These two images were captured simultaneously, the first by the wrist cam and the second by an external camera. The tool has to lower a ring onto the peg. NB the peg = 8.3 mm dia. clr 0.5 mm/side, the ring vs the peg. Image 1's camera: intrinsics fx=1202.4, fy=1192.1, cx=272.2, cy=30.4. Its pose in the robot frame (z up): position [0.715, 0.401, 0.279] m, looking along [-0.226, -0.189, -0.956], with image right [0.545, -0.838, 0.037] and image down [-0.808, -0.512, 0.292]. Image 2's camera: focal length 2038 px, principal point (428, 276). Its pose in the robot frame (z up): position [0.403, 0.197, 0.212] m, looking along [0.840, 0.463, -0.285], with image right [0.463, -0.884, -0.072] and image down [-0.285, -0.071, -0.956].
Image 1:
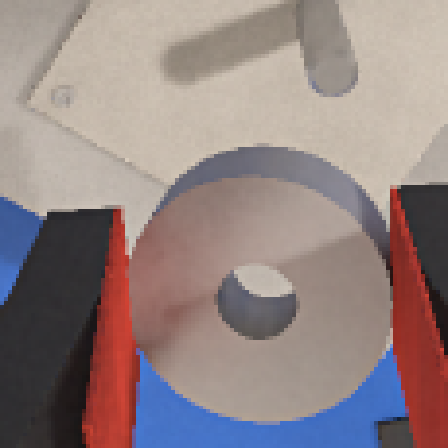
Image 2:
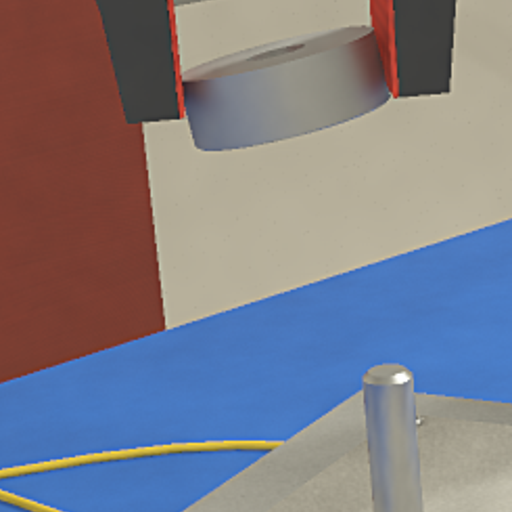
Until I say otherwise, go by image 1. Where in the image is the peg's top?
(333, 74)

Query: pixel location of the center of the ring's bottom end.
(269, 262)

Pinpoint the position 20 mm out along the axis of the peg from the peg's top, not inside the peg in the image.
(345, 121)

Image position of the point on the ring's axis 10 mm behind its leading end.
(257, 299)

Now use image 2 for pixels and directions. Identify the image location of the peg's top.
(386, 370)

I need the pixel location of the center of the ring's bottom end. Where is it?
(293, 121)

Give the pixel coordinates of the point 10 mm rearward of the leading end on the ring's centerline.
(276, 57)

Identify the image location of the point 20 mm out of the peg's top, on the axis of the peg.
(377, 251)

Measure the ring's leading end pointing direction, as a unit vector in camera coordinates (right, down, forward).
[0.24, 0.94, 0.24]

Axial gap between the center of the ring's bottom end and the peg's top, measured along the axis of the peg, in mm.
44.0 mm

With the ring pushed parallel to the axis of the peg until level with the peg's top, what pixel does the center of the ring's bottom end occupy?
(318, 396)

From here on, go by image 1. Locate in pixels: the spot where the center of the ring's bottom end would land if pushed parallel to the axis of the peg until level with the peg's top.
(259, 129)

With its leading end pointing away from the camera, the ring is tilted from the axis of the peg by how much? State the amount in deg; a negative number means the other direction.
5

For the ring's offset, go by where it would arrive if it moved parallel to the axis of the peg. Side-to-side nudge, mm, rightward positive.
12.7 mm

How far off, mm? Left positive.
12.7 mm

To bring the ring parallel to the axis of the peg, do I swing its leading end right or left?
Left

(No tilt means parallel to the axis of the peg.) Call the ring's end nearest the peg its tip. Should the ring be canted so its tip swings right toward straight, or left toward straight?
Left

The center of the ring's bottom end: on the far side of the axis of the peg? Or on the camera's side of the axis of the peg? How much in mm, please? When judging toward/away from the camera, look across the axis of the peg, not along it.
Far side, 7.2 mm

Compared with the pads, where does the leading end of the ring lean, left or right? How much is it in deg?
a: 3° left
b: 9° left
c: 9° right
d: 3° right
c

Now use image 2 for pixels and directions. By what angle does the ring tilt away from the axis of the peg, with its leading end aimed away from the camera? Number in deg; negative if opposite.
-3

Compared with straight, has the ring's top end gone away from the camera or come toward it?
Away
